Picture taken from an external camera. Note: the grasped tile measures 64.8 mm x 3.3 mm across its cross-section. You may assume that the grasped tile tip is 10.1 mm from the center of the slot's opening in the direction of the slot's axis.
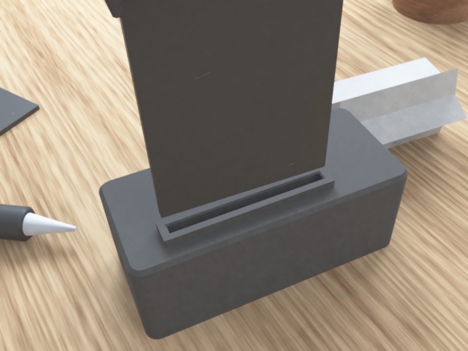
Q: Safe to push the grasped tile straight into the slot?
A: Not yet. Shift the grasped tile 1.0 mm right and 3.2 mm farther from the camera. Then slide it straight in.
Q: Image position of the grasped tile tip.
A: (244, 188)
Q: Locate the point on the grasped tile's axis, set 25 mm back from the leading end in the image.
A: (242, 136)
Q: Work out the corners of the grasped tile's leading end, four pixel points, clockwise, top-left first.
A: (158, 212), (320, 161), (324, 166), (161, 218)
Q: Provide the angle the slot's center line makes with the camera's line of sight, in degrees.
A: 43
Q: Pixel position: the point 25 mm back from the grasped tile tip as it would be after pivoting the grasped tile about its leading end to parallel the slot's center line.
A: (242, 136)
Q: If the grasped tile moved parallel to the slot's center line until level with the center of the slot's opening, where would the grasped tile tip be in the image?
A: (245, 207)
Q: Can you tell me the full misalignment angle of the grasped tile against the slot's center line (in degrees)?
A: 0
